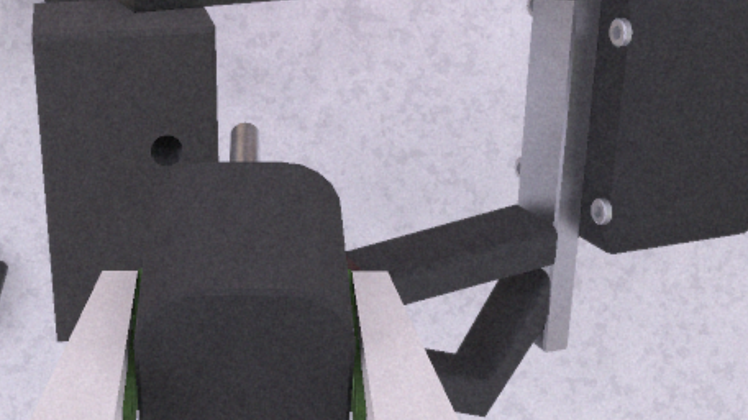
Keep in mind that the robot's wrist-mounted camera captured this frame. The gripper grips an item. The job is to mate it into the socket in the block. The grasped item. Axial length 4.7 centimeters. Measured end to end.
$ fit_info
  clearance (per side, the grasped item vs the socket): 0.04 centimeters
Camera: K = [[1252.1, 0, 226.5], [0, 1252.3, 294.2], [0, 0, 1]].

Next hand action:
Tilt the item's rear end 12° right and 11° to the near side, pivoting on its tip. Shift the item 12.1 mm left and 4.2 mm to the far side. Then slide it straight in.

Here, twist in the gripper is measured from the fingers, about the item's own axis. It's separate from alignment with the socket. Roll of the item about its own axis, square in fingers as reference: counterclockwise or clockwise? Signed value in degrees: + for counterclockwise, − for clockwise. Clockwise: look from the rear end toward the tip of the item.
0

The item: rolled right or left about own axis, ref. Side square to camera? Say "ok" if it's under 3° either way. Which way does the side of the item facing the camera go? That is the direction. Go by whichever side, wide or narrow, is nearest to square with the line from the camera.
ok

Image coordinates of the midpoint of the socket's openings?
(169, 207)

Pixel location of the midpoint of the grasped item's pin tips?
(245, 188)

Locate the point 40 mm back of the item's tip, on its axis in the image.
(244, 363)

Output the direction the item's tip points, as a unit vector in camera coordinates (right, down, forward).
[0.01, -0.61, 0.79]

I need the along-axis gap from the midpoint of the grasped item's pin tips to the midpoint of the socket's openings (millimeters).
14.4 mm

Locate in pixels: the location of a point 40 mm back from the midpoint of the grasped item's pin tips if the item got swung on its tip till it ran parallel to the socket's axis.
(290, 294)

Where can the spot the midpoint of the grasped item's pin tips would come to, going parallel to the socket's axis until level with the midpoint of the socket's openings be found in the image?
(232, 160)
